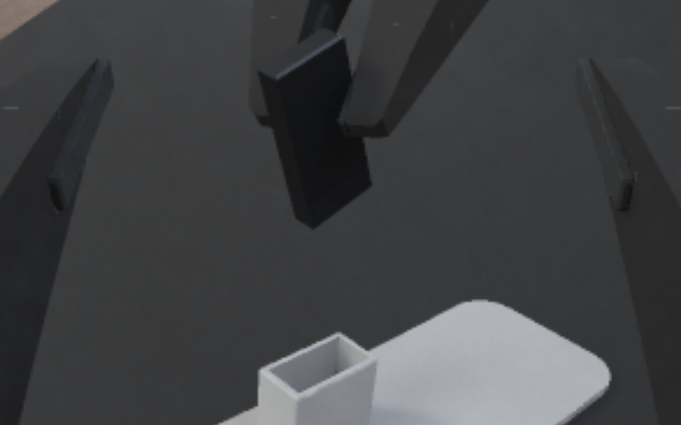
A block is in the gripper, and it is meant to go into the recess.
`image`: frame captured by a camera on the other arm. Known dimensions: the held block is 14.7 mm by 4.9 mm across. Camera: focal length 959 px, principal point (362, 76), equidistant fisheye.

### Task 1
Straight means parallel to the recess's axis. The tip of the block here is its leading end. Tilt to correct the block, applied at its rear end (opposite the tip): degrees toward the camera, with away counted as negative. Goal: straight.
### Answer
-15°

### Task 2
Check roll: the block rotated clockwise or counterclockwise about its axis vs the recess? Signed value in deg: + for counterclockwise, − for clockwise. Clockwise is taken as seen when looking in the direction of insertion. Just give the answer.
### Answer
-1

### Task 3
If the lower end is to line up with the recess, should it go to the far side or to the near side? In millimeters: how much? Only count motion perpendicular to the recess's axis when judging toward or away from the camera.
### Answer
near side, 6 mm

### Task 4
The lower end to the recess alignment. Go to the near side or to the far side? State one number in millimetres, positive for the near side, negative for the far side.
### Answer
6

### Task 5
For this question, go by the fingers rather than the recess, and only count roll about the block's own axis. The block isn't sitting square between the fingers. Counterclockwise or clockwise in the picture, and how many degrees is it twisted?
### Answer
Clockwise, 27°

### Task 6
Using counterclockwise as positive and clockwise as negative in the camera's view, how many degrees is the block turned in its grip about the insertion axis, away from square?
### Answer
-27°

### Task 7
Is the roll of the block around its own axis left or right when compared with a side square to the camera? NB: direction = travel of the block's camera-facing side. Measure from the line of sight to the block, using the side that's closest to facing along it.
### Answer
right
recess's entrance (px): (319, 363)
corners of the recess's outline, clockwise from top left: (267, 369), (339, 336), (370, 357), (298, 393)
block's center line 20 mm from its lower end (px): (315, 117)
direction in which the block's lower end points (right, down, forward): [0.14, 0.81, 0.56]

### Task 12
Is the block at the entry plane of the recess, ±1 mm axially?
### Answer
no
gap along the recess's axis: 32 mm
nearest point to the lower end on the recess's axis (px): (334, 219)
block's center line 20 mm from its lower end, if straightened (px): (344, 102)
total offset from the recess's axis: 6 mm
